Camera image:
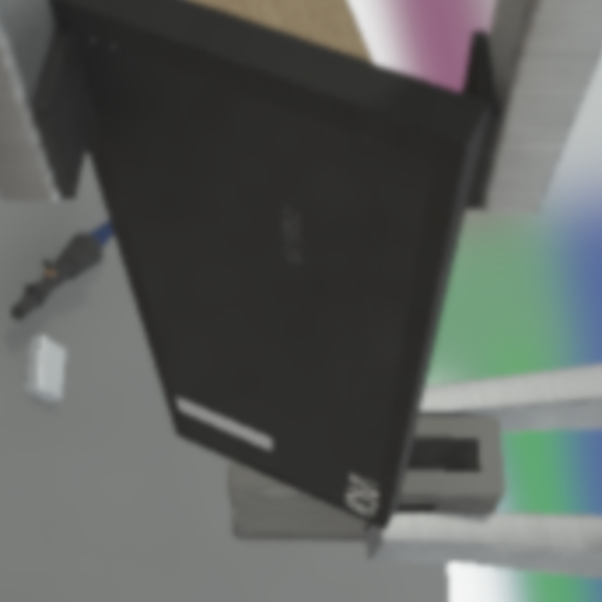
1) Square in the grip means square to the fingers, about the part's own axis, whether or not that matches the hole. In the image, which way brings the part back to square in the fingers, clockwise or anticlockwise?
anticlockwise
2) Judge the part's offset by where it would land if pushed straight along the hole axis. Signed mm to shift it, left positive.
-22.3 mm
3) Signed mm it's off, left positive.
22.3 mm
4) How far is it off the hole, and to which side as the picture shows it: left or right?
22.3 mm to the left
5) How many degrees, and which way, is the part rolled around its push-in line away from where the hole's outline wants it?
25° clockwise.
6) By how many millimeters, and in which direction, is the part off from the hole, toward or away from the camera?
13.1 mm toward the camera
